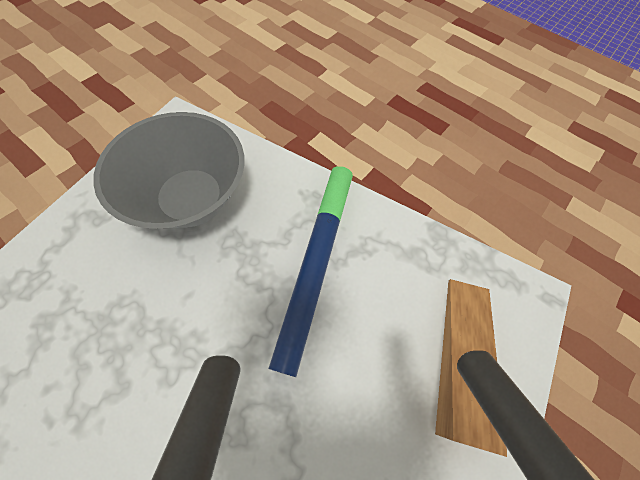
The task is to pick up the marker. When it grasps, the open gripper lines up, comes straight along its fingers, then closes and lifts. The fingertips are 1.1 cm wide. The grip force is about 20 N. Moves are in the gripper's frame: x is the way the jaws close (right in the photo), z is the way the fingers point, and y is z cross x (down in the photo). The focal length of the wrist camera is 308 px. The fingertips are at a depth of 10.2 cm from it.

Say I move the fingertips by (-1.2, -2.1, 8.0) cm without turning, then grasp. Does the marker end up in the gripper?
No.

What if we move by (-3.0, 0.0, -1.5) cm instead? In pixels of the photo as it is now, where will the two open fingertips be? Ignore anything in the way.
(120, 405) and (374, 398)

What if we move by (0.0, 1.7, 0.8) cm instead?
(249, 386) and (437, 382)

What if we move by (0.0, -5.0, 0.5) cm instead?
(232, 212) and (472, 212)

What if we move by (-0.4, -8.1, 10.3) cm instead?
(260, 114) and (387, 116)
